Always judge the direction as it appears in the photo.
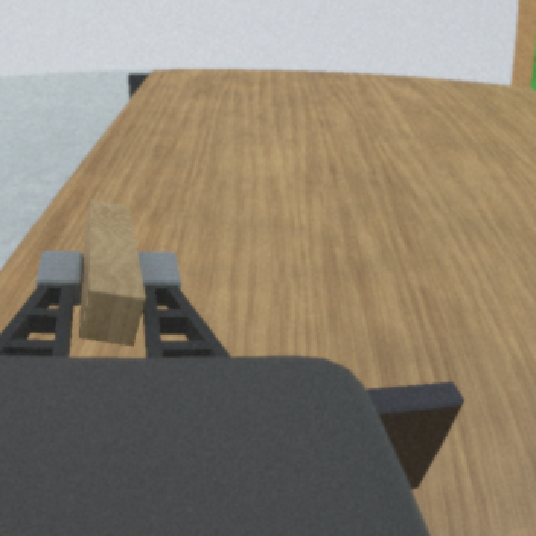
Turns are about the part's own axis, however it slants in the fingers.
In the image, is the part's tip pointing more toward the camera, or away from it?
away
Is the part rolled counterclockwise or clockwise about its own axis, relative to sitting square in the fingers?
clockwise
